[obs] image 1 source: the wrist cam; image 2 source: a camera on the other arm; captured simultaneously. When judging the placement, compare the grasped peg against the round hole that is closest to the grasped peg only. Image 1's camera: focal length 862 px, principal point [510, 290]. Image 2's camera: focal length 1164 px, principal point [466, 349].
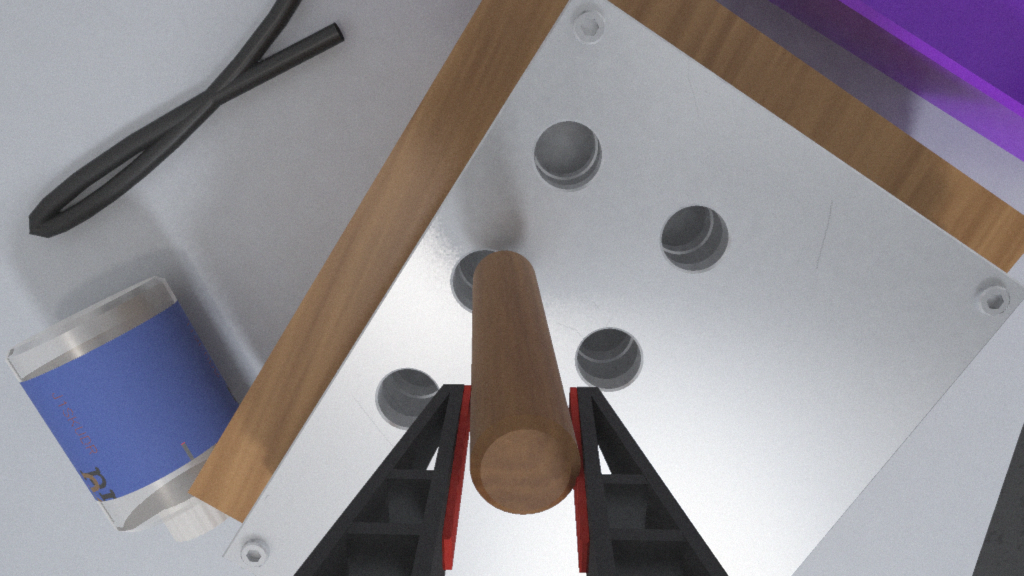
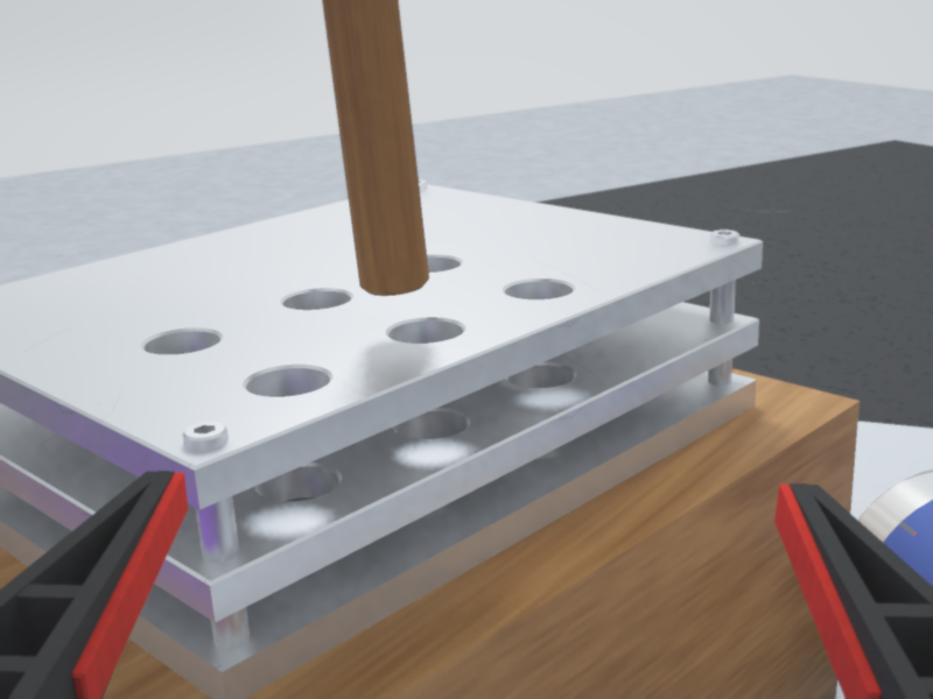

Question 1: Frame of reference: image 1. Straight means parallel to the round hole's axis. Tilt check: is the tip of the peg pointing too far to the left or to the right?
left

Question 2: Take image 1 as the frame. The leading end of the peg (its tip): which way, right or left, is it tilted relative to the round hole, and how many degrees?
Left, 4°

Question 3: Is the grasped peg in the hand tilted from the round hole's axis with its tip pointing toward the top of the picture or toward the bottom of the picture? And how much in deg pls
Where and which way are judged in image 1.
1° up

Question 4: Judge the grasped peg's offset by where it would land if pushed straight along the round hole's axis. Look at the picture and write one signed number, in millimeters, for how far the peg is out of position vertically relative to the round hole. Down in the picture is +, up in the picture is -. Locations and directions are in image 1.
-2.6 mm

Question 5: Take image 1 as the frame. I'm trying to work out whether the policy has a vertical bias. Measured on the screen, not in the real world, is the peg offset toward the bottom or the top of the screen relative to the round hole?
Top

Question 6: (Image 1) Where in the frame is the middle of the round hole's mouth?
[485, 282]

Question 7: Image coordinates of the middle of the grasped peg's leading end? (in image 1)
[504, 279]

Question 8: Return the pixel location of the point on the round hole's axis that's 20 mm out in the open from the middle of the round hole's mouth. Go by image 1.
[478, 312]

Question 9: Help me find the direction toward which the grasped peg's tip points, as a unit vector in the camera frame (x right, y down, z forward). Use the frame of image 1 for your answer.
[-0.04, -0.28, 0.96]

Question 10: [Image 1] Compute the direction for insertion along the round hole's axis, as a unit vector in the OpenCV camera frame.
[0.03, -0.26, 0.97]

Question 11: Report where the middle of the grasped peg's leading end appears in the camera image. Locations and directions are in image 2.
[395, 288]

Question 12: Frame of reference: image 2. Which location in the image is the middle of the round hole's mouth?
[425, 329]

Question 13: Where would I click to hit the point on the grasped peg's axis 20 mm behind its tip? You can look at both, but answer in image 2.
[380, 165]

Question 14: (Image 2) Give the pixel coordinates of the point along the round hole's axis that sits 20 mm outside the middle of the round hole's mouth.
[418, 211]

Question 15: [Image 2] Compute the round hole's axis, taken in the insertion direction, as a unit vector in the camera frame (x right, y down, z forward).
[0.04, 0.94, 0.34]

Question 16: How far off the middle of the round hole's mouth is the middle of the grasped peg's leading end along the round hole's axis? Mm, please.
7.9 mm

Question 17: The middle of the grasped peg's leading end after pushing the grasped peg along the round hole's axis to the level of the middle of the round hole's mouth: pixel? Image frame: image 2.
[398, 334]

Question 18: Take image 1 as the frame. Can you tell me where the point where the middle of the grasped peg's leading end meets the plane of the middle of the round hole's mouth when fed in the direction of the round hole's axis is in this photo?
[505, 269]

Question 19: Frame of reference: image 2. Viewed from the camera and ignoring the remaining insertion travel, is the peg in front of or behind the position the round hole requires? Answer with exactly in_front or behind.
in_front
